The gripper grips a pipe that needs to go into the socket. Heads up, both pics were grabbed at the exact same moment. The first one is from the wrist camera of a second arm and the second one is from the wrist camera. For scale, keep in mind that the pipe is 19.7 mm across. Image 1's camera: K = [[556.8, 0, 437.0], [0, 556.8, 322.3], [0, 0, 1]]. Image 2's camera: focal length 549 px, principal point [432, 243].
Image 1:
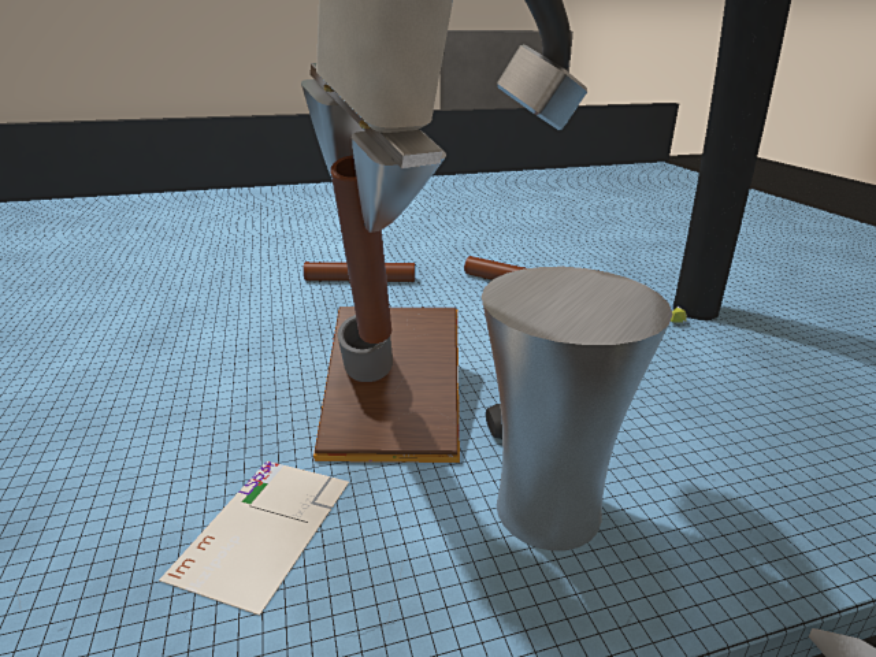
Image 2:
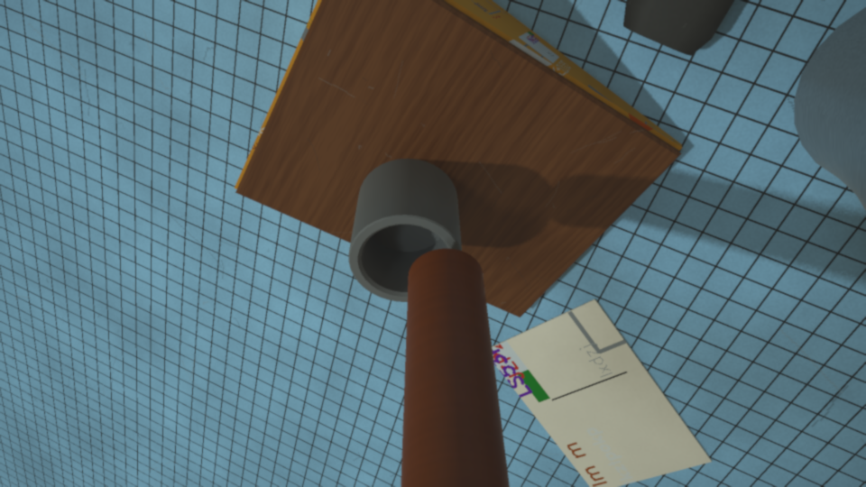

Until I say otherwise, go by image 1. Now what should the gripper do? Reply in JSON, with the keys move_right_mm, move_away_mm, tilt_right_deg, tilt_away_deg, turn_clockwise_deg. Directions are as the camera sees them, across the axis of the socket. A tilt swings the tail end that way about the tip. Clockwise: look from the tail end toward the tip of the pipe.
{"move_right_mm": -7.1, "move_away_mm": 9.1, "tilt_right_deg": 0, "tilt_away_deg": 0, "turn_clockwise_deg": 0}

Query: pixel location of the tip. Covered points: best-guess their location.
[375, 330]

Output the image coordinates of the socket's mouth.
[363, 332]

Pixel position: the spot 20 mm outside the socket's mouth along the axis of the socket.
[360, 310]

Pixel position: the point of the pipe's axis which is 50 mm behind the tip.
[366, 270]

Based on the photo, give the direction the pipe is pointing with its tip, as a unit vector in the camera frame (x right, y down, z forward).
[0.00, 0.65, 0.76]

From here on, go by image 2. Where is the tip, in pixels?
[445, 277]

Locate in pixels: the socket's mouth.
[405, 262]

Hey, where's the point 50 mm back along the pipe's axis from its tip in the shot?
[453, 450]

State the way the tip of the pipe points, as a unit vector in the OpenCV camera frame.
[-0.01, -0.62, 0.79]

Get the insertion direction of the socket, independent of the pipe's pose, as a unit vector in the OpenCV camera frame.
[-0.01, -0.62, 0.79]

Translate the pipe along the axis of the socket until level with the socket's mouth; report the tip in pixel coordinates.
[444, 251]

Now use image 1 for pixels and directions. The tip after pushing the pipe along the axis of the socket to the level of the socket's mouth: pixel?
[376, 342]
